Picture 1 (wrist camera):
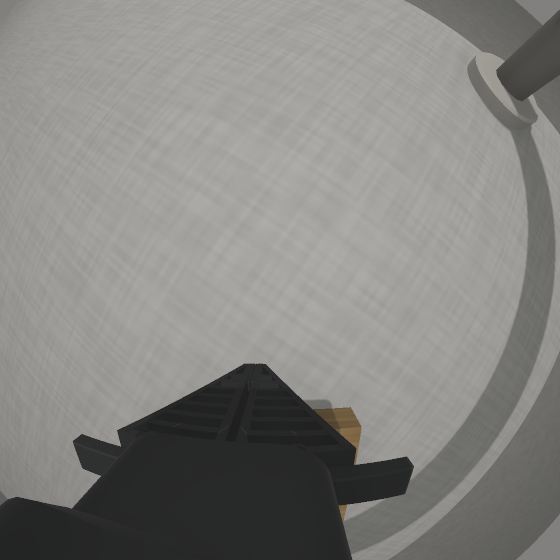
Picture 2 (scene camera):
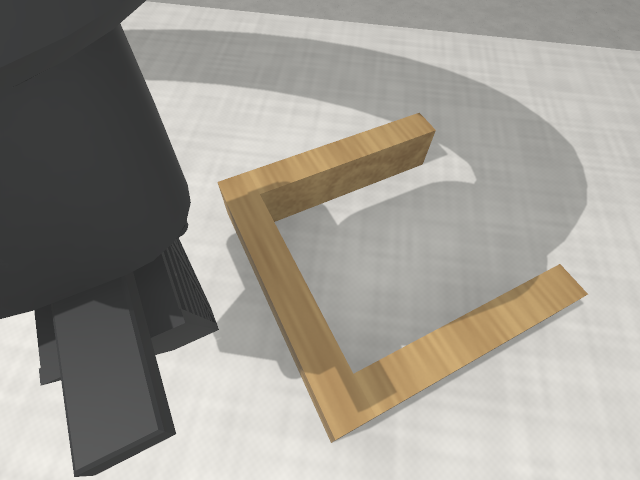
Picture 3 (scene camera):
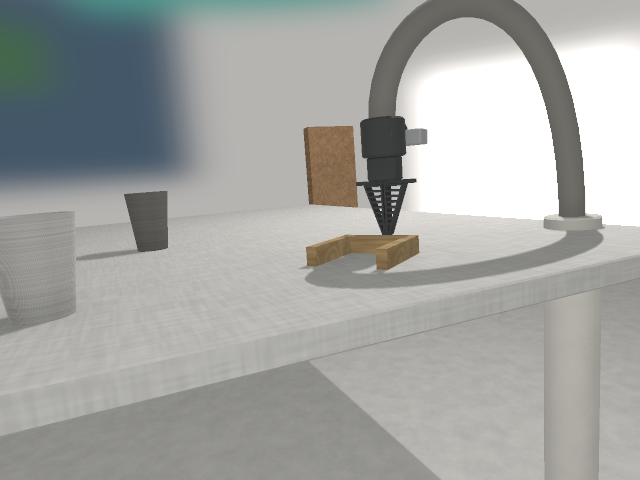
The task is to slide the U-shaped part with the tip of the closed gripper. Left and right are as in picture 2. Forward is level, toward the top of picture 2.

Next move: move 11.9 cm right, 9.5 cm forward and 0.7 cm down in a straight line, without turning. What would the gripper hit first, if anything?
The U-shaped part
